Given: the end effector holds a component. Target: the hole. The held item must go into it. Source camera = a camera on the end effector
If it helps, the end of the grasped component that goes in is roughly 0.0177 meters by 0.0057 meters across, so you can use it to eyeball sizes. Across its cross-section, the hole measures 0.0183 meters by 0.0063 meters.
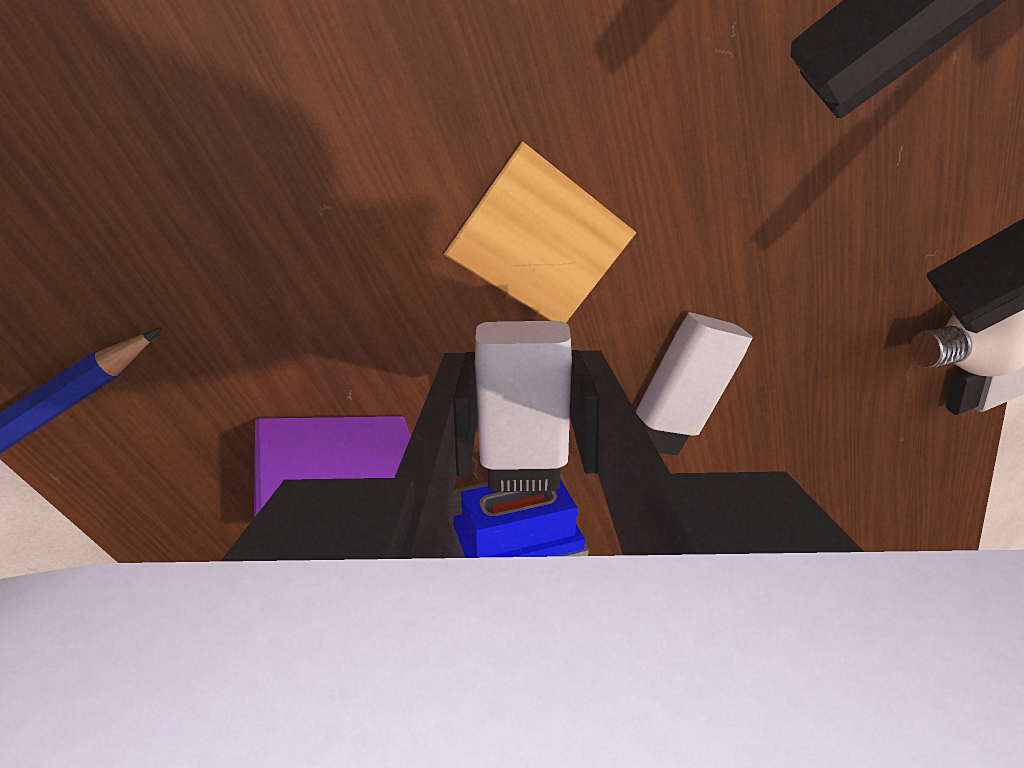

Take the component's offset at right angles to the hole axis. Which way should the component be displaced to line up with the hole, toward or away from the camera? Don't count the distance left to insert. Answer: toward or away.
away
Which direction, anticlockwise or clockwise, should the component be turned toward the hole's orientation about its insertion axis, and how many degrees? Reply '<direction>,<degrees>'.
anticlockwise,18
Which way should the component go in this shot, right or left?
It should go left.
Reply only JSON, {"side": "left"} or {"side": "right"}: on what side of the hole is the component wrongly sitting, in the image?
{"side": "right"}
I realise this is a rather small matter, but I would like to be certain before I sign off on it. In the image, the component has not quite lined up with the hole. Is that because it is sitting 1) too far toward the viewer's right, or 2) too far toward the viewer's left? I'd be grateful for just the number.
1
